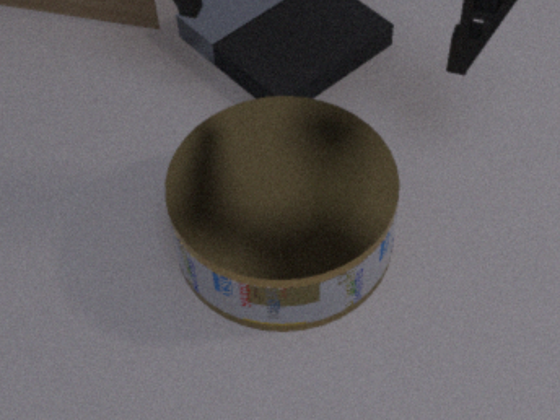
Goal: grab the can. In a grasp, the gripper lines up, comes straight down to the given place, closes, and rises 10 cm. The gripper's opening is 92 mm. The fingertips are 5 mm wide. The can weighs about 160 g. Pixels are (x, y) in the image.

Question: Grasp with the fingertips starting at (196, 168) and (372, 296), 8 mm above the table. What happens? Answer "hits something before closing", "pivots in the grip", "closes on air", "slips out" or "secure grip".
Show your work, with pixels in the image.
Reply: Way in: clear.
The fingers overlap it by 27 mm from their tips.
Width at the pads: 84 mm
Once gripped, the pads press on it head-on.
Weight: about 160 g
Center of mass: (283, 211), 2 mm horizontally from the middle of where it's gripped
The pads can hold that.
Answer: secure grip
